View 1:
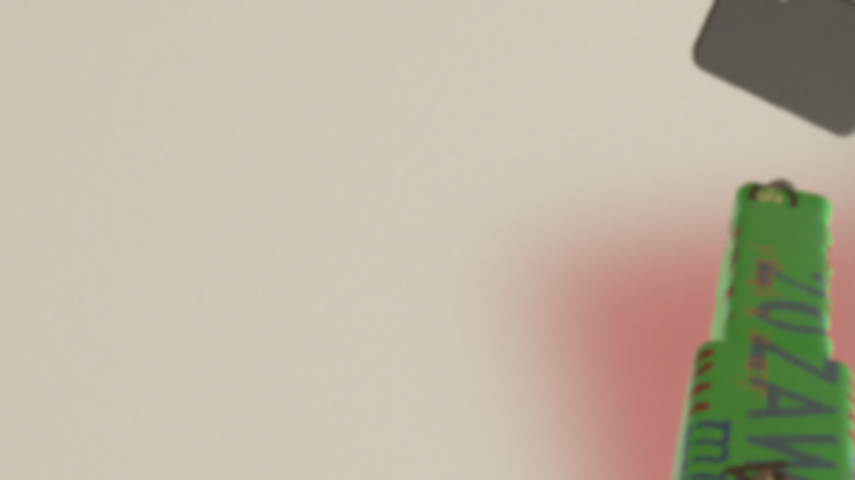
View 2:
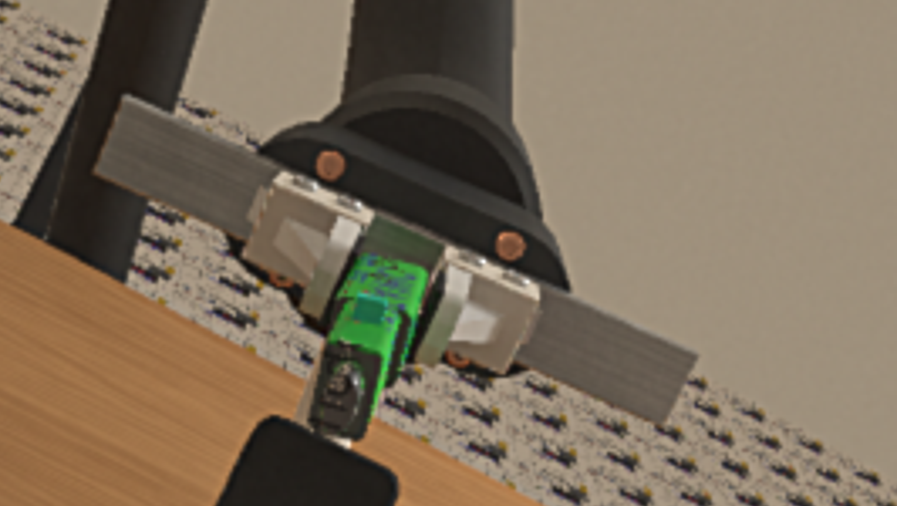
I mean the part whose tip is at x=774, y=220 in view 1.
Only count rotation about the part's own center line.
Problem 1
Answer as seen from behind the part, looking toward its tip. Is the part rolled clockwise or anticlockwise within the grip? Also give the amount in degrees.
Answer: clockwise, 11 degrees
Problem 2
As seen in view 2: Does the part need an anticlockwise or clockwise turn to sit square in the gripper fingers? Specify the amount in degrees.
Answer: clockwise, 11 degrees
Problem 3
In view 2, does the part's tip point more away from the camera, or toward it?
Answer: toward
